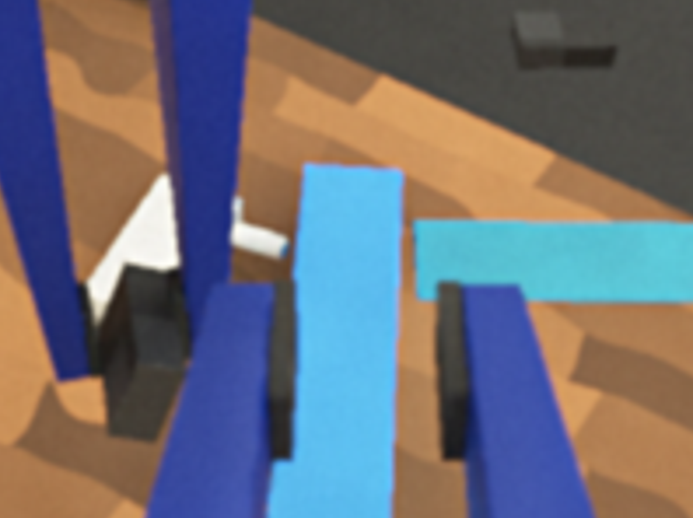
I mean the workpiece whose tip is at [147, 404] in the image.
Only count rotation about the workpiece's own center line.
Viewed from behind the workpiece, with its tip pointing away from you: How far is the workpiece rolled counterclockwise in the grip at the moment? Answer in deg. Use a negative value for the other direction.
24

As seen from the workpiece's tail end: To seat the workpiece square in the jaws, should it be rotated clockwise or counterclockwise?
Clockwise

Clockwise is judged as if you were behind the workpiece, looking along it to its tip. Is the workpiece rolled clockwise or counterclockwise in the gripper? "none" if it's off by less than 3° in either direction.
Counterclockwise
